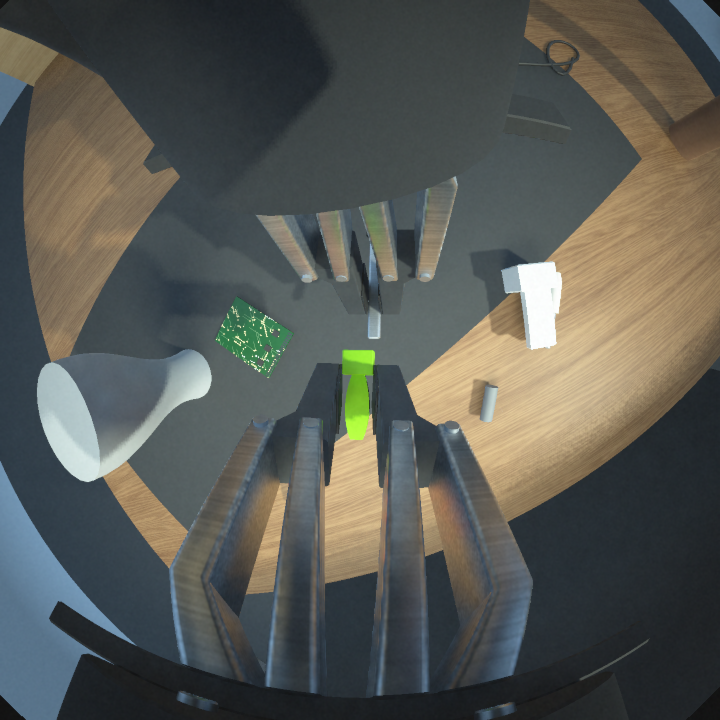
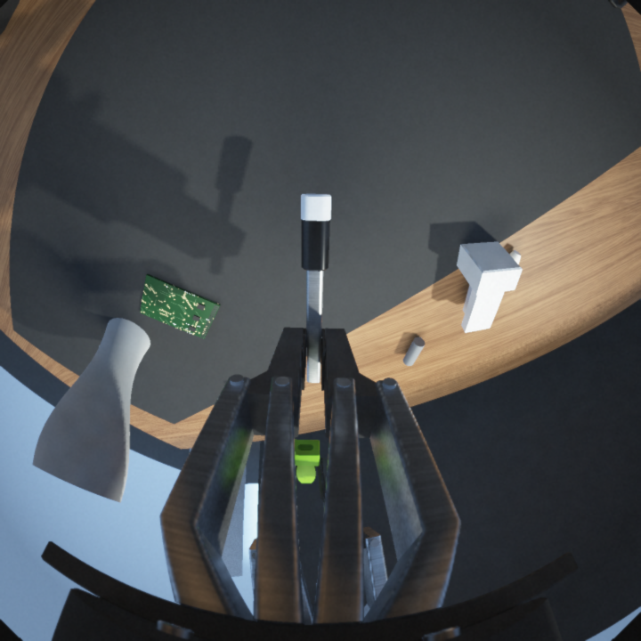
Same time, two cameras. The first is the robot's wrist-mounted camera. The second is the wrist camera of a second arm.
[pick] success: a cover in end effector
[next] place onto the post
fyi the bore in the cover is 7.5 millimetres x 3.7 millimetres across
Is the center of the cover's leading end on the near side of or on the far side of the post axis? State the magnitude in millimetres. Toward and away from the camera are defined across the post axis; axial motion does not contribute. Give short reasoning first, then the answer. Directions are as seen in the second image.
The second image: leading end at (305, 447), post at (313, 381)
The first image: leading end at (359, 351), post at (373, 338)
Let g be the gap along the axis, d the offset away from the second image's camera, and s the offset to the right in the second image
s ≈ -4.1 mm
In the second image it looks 32.3 mm out along the axis: 0.73 g - 0.68 d - 0.01 s = 32.3
In the first image it looks 5.6 mm out along the axis: 0.98 g + 0.17 d - 0.01 s = 5.6
Solving: g = 11.7 mm, d = -34.9 mm
So: 34.9 mm to the near side
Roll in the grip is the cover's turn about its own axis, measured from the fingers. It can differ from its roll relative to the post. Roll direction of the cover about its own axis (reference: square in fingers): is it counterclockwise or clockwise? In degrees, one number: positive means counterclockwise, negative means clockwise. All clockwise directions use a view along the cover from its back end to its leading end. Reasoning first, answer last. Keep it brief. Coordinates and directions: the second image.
Across its leading end, its midline runs from (291, 446) to (319, 447)
Square in the fingers, that would run from (291, 448) to (319, 446)
So it's rolled about 7° counterclockwise
So: 7
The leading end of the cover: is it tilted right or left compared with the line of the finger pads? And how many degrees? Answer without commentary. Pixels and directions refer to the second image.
0 degrees
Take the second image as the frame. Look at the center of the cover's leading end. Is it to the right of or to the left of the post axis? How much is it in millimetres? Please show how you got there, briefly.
Leading end at (305, 447), post at (313, 381)
Gap along the axis ≈ 11.8 mm
Pushed straight on, it lands at (305, 433)
Its miss has a component of 8.3 px left
Scale that way ≈ 2.04 px/mm
Offset = 8.3 / 2.04 = 4.1 mm
So: 4.1 mm left
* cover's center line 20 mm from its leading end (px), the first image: (357, 397)
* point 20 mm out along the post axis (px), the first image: (372, 374)
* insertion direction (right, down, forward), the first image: [0.03, -0.99, 0.13]
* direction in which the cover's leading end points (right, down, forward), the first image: [0.03, -0.99, 0.13]
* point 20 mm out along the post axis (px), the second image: (313, 406)
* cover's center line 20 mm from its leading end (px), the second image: (306, 466)
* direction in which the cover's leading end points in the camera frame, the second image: [0.02, -0.88, -0.48]
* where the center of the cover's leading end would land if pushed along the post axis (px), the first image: (360, 324)
